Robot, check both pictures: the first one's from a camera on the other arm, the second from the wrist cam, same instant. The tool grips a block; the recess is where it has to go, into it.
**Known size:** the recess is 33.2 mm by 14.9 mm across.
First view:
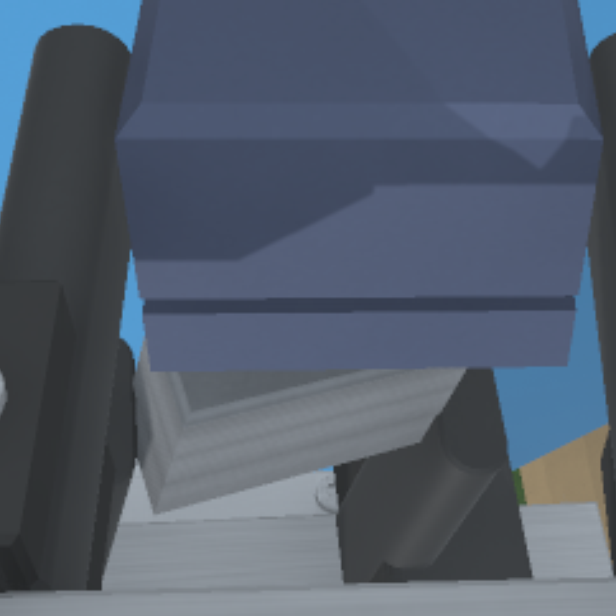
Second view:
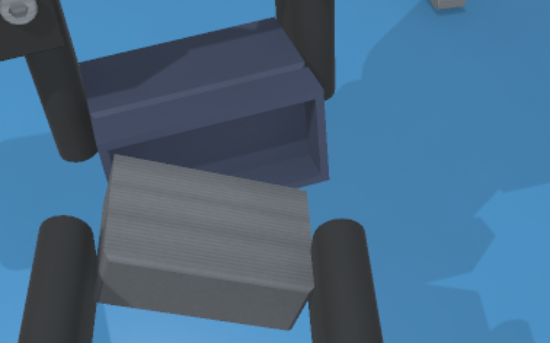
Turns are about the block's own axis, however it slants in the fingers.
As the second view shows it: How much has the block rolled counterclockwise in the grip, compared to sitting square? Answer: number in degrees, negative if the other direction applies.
-14
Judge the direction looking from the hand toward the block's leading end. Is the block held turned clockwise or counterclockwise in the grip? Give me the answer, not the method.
Clockwise
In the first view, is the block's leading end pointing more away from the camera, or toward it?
Toward
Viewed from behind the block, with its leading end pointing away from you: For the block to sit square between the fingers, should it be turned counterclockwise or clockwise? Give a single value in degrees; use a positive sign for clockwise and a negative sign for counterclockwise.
-14
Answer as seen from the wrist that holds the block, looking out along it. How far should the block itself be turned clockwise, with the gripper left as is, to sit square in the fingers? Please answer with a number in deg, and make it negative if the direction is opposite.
-14
